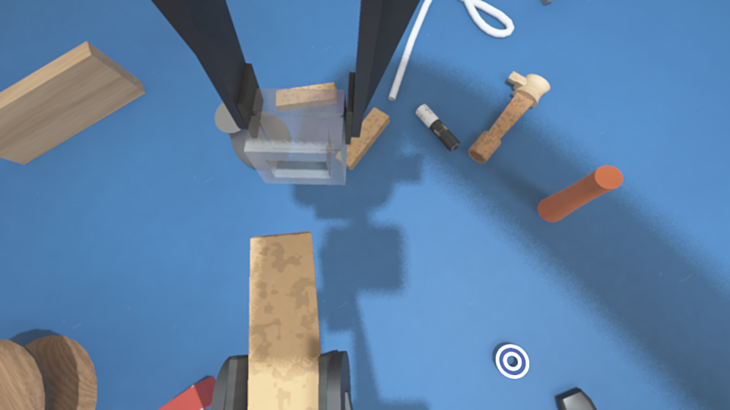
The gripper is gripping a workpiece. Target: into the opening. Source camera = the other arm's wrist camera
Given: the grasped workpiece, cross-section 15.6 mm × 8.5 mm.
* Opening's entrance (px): (299, 169)
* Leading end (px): (283, 238)
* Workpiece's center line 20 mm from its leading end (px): (285, 313)
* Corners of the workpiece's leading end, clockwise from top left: (255, 236), (307, 231), (309, 239), (259, 244)
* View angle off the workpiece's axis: 68°
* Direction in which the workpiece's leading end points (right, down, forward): [-0.14, -0.89, 0.44]
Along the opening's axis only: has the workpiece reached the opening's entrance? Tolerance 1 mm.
No
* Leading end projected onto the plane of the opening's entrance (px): (292, 167)
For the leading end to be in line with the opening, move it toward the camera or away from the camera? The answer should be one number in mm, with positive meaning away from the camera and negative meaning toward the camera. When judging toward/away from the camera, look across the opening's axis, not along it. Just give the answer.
1
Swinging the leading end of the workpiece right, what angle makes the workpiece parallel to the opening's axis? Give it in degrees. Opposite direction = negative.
9
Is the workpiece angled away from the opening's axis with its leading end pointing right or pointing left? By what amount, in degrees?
9° left
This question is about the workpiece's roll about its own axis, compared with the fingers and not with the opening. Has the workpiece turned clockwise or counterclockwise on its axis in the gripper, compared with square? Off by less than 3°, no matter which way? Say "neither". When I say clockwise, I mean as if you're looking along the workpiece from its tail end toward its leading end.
Clockwise
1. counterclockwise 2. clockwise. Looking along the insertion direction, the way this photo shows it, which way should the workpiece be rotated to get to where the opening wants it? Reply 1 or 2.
1
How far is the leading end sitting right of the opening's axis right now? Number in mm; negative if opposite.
-2
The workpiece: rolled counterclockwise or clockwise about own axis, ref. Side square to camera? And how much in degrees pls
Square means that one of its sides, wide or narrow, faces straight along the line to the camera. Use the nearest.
6° counterclockwise
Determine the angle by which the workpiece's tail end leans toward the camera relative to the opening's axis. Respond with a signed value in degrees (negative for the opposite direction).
6
